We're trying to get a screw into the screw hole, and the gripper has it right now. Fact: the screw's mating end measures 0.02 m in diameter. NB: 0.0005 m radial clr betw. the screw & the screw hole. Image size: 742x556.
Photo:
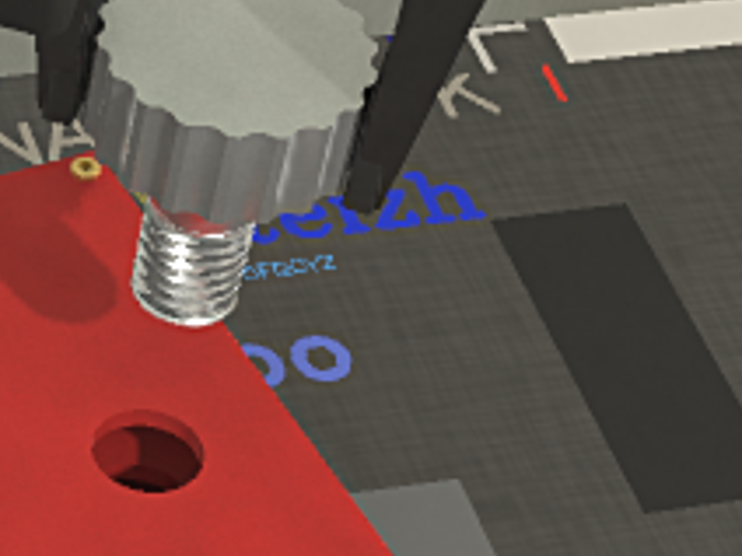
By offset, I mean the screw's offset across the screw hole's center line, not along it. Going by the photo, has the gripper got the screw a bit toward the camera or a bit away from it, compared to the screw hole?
A bit away from the camera, 16.6 mm.
